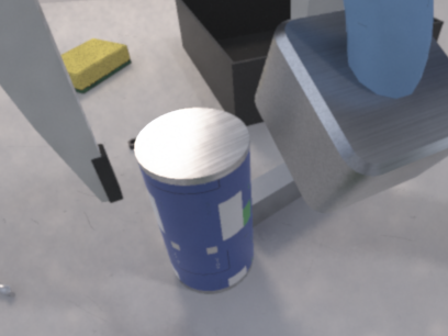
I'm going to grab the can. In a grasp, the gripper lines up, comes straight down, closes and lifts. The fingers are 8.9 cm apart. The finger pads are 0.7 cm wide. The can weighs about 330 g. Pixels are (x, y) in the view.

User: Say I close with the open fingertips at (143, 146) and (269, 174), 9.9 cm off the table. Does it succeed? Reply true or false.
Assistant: true
